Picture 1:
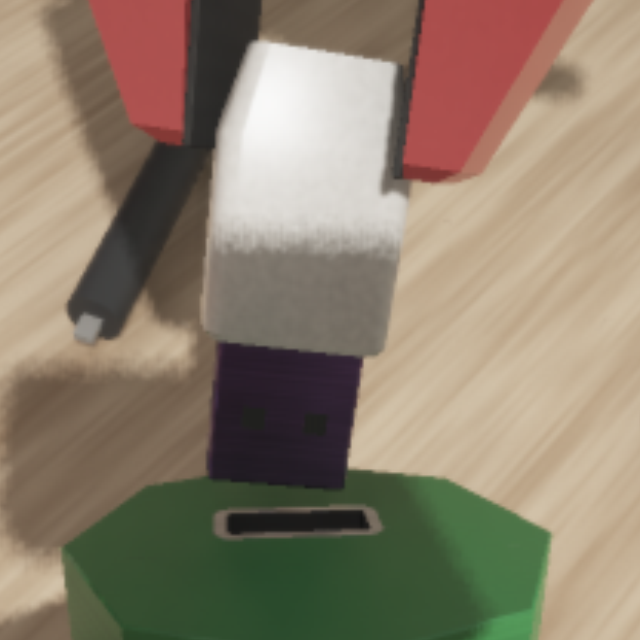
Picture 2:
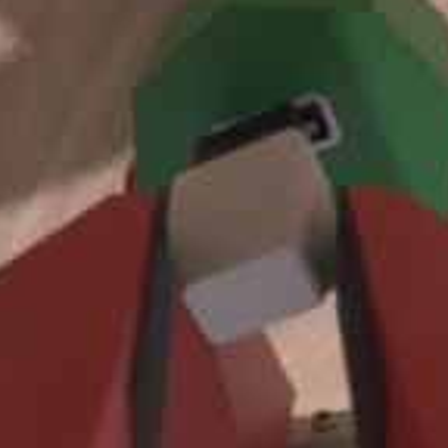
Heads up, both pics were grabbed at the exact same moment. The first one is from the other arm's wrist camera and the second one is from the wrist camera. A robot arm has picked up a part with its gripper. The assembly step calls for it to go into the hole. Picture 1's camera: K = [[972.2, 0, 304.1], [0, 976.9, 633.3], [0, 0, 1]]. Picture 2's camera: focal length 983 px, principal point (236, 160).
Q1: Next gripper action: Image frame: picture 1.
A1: Swing the part's tail end 7° to the left, pivoting on its tip. Roll it 2° clockwise, as seen from its tail end. Move the part 0.0020 m to the right and 0.0023 m toward the viewer. Then push it straight in.
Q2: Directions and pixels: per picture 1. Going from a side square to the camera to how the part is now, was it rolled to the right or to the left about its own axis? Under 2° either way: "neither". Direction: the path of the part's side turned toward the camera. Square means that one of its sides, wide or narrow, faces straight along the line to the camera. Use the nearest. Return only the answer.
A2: right
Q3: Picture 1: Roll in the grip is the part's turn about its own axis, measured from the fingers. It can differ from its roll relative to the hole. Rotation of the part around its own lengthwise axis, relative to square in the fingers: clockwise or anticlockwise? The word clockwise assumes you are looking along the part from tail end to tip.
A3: anticlockwise
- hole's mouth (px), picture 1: (297, 522)
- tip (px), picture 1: (274, 477)
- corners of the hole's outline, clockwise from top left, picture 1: (225, 513), (363, 509), (371, 530), (226, 535)
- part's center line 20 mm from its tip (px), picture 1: (303, 236)
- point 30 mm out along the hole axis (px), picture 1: (296, 140)
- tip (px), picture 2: (250, 135)
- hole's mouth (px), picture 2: (275, 134)
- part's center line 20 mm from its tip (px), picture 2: (252, 222)
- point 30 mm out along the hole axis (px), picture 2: (248, 287)
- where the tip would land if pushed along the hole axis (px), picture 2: (253, 122)
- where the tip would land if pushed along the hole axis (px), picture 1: (274, 513)
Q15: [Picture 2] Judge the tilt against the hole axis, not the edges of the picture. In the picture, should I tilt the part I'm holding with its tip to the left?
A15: No
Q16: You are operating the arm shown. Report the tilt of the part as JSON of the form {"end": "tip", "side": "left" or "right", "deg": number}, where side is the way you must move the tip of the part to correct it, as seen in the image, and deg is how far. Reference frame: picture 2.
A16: {"end": "tip", "side": "right", "deg": 6}
